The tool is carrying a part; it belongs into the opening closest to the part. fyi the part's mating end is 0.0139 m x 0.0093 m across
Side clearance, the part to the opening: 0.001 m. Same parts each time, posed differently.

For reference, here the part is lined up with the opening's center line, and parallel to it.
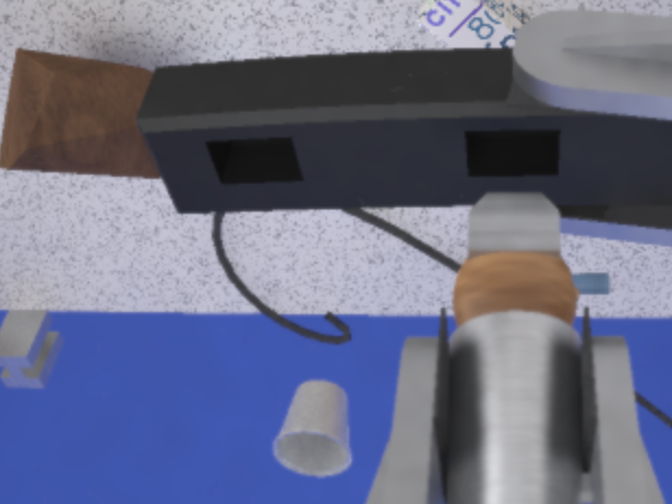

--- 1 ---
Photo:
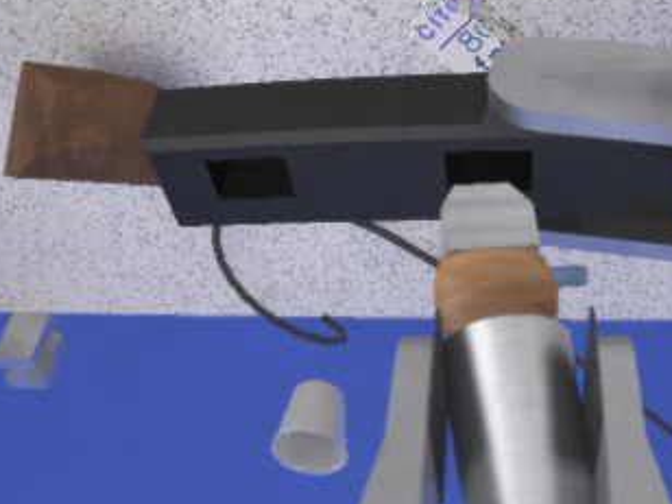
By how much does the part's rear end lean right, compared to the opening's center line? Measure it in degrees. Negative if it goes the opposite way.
8.6
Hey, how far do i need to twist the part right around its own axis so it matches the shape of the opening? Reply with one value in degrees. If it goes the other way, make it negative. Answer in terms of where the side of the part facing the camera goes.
-7.8
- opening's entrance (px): [488, 172]
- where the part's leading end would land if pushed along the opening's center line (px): [480, 120]
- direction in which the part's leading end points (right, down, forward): [-0.12, -0.86, 0.49]
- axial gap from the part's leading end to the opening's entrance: 17 mm

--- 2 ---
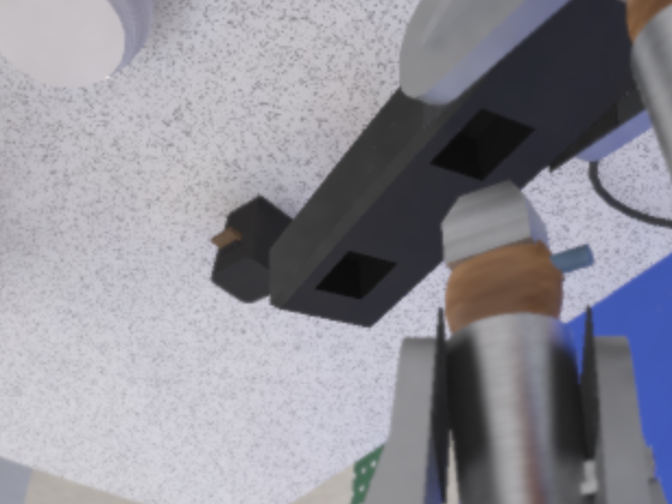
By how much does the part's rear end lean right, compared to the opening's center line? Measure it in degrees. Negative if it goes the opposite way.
-1.9
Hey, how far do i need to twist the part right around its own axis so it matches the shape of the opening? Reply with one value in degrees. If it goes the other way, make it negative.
-31.1
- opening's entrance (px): [481, 146]
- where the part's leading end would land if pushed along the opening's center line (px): [482, 143]
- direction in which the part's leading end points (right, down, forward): [-0.07, -0.85, 0.51]
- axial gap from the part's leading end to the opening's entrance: 11 mm

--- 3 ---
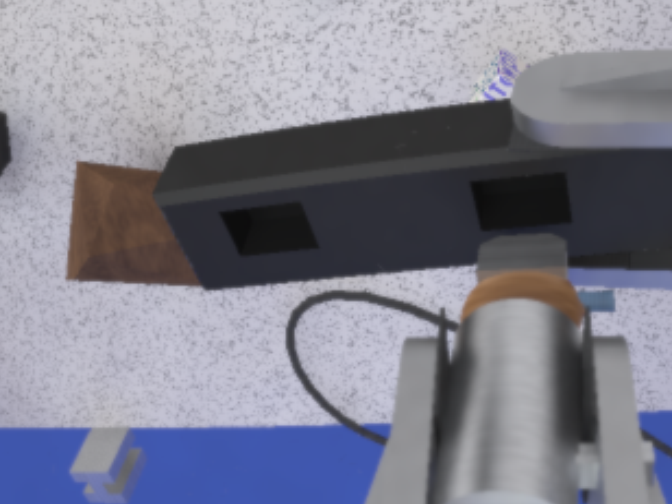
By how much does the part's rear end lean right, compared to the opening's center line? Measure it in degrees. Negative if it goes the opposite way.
-2.1
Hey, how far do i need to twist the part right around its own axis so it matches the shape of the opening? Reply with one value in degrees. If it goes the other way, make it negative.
-2.3
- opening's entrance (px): [522, 202]
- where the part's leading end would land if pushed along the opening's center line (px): [526, 233]
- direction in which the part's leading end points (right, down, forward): [0.11, -0.59, 0.80]
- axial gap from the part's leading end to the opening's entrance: 4 mm
